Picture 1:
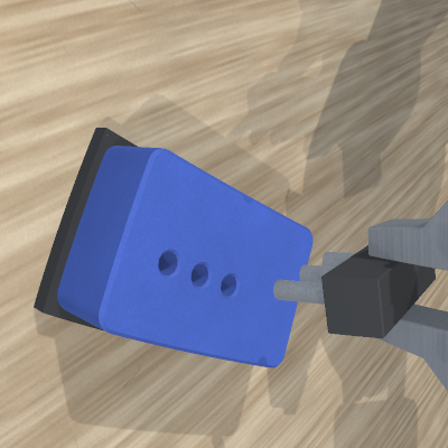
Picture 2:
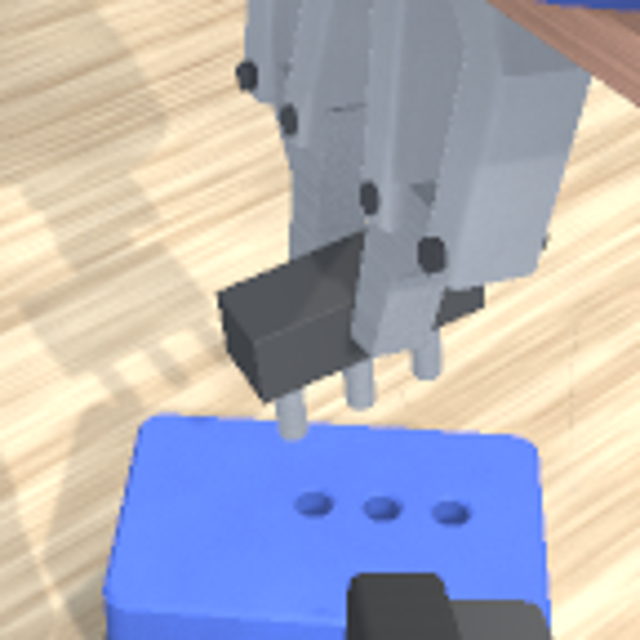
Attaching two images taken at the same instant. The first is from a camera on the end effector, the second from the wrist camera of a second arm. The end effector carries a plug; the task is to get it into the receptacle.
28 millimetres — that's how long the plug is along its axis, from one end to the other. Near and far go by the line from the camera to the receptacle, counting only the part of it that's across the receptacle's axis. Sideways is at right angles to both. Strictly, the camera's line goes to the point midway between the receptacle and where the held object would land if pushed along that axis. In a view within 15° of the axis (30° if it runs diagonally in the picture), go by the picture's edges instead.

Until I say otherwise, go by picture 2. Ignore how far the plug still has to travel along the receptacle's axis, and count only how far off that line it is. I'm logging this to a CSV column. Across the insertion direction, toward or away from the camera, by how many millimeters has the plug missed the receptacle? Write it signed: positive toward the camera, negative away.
7
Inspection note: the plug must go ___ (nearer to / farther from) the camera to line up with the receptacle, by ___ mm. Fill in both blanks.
Farther from, 7 mm
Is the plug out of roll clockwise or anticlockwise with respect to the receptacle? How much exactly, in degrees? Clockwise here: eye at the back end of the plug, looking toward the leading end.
30° anticlockwise
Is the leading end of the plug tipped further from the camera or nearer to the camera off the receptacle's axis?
Further
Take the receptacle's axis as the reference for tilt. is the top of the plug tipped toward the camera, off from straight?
yes
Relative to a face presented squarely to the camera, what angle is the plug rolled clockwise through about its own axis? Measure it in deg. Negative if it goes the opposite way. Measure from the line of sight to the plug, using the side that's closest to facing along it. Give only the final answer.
-25
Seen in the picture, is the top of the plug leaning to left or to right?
left
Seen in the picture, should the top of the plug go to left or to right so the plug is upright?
right
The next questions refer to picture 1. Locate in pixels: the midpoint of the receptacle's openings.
(201, 275)
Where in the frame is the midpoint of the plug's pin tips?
(304, 274)
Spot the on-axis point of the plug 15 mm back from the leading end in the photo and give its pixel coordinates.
(359, 277)
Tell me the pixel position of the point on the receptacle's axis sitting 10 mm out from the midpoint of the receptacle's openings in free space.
(227, 282)
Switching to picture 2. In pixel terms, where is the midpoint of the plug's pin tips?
(360, 399)
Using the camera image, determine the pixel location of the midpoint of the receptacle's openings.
(381, 506)
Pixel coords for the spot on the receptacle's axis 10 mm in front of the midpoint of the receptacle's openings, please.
(385, 464)
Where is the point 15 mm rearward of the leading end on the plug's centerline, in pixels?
(354, 331)
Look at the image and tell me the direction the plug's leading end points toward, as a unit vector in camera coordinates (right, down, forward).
[0.15, 0.66, 0.74]
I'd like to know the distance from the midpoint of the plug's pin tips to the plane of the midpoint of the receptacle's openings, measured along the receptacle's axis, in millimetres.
30
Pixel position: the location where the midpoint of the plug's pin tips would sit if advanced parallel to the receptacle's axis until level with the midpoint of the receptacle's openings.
(352, 532)
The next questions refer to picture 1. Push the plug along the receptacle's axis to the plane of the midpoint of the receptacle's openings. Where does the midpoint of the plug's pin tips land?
(220, 256)
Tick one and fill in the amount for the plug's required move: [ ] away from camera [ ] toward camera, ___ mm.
Toward camera, 6 mm
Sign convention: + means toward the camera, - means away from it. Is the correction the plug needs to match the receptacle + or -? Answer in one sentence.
The correction is +.
